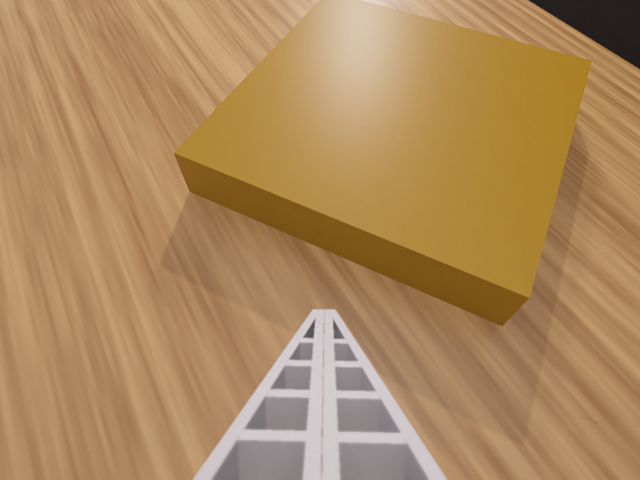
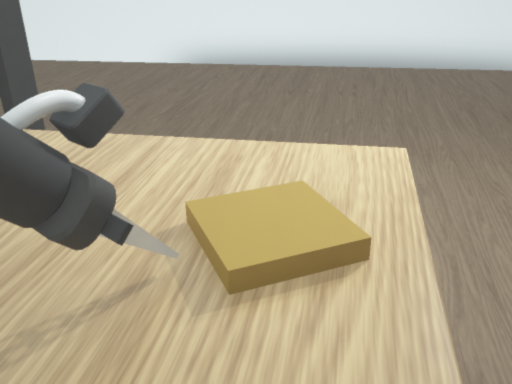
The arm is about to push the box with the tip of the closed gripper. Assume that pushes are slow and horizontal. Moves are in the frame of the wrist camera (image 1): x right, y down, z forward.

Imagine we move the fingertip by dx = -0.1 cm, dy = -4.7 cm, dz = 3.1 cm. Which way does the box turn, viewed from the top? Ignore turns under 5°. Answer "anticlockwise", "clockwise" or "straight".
clockwise

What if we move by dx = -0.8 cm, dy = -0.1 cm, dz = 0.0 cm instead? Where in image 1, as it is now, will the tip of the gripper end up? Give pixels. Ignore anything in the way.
[301, 313]
